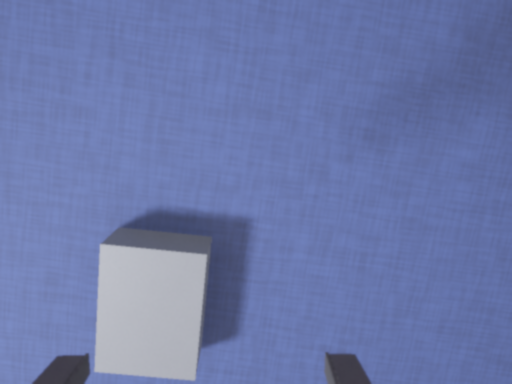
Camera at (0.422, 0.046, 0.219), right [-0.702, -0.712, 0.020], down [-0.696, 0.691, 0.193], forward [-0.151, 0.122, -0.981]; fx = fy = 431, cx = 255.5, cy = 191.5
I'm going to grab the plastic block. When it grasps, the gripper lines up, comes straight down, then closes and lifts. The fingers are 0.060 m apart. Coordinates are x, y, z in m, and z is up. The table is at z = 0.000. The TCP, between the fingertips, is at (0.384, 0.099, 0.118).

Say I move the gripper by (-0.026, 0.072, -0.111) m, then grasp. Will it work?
No
